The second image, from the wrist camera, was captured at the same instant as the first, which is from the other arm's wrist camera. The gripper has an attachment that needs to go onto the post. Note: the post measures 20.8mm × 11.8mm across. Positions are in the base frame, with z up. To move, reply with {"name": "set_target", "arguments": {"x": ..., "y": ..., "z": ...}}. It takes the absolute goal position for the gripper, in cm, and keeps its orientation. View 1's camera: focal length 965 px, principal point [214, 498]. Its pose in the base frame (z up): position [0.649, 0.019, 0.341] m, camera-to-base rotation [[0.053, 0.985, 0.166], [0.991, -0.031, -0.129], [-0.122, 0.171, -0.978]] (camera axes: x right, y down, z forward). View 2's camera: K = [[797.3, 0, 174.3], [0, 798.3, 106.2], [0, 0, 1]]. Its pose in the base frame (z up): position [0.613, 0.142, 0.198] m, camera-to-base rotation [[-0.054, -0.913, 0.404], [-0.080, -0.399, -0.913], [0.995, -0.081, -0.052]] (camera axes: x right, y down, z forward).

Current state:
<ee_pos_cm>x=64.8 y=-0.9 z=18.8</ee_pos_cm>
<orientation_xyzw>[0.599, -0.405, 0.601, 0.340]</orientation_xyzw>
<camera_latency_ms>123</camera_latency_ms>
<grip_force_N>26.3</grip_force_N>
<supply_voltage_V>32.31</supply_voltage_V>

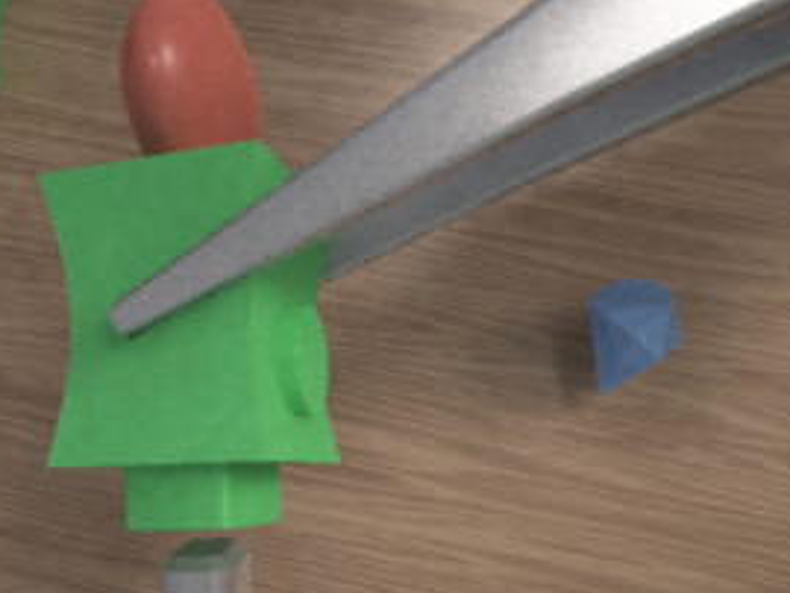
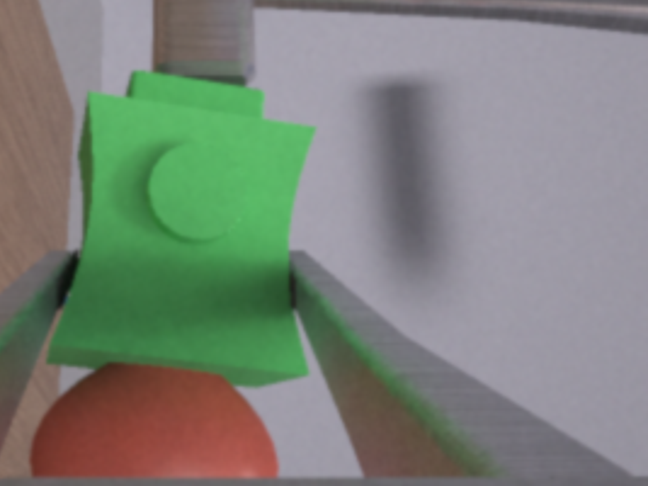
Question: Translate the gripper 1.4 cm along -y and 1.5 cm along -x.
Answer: {"name": "set_target", "arguments": {"x": 63.3, "y": -2.3, "z": 18.8}}
